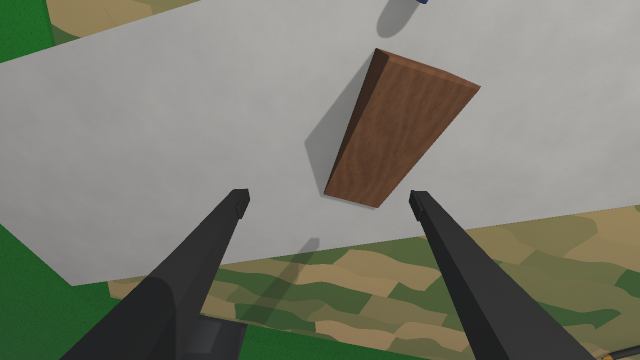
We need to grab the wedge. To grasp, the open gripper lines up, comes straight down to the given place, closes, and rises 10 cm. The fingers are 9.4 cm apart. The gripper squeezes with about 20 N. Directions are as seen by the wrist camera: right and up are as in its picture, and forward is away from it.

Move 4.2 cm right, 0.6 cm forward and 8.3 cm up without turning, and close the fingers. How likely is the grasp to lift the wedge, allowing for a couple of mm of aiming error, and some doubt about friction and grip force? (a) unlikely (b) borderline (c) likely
a

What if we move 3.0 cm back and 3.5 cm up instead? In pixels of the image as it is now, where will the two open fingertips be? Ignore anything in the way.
(232, 124) and (431, 124)

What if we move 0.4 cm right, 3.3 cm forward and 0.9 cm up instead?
(267, 178) and (399, 179)

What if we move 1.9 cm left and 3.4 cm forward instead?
(235, 191) and (365, 192)

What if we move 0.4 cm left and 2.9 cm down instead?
(242, 243) and (402, 246)

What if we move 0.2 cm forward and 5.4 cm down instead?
(250, 283) and (408, 287)

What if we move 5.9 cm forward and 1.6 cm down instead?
(269, 209) and (384, 211)

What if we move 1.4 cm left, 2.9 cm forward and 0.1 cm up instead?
(241, 190) and (375, 192)

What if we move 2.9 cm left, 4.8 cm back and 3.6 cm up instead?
(145, 111) and (378, 111)
